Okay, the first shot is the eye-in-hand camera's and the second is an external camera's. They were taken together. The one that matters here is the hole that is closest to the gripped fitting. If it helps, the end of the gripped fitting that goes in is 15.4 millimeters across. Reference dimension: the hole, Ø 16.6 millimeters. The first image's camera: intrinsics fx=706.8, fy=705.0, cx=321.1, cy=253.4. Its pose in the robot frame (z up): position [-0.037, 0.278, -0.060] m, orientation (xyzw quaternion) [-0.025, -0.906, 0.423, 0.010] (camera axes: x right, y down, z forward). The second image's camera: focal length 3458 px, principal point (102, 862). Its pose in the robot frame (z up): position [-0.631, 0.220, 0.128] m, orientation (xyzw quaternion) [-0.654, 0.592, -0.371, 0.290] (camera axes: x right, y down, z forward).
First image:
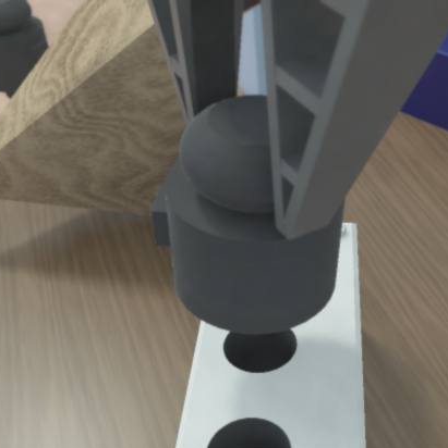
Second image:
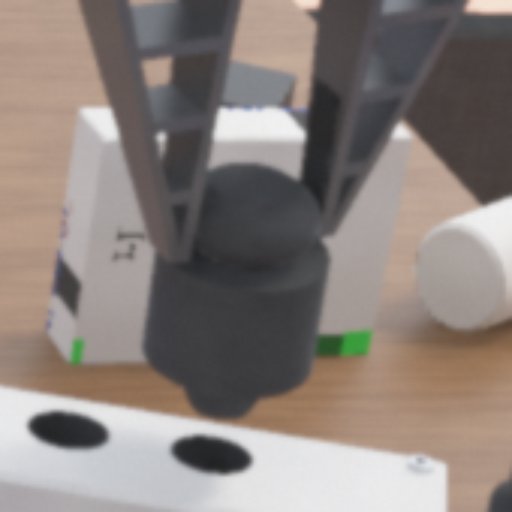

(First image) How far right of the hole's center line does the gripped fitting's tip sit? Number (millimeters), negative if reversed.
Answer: -0.3

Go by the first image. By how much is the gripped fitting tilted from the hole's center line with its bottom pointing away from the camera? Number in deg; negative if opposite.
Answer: 2

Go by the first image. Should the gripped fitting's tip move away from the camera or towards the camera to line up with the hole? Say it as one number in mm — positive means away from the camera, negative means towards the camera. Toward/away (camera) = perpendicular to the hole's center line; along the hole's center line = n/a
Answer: 0.2

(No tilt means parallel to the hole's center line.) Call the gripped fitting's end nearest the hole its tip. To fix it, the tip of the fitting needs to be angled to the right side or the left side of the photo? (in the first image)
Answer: It needs to be angled to the right side.

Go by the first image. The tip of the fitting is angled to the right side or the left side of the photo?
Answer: It is angled to the left side.

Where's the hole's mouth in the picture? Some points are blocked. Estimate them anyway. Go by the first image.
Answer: (260, 344)

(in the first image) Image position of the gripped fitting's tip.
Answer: (255, 311)

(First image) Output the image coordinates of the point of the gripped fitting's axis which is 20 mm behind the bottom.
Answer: (256, 240)

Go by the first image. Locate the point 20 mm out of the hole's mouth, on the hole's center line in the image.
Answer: (254, 278)

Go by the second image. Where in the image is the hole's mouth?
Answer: (211, 454)

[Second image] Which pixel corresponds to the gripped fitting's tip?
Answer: (219, 404)

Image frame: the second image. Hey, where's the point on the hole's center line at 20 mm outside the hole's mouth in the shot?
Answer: (228, 361)

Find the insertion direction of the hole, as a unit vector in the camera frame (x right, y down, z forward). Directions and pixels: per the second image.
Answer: [-0.14, 0.82, 0.56]

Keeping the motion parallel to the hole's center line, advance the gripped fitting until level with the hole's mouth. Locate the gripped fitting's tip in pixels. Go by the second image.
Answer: (210, 453)

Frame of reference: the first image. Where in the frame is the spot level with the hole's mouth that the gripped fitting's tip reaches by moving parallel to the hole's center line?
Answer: (258, 345)

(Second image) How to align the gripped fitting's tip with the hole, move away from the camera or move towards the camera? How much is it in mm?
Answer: 0.3 mm towards

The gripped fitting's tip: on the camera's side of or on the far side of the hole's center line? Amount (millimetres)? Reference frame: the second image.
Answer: 0.3 mm to the far side

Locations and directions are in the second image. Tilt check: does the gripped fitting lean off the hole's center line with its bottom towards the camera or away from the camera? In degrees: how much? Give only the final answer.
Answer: 4° away

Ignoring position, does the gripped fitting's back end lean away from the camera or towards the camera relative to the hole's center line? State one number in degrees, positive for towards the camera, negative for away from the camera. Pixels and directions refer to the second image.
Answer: 4
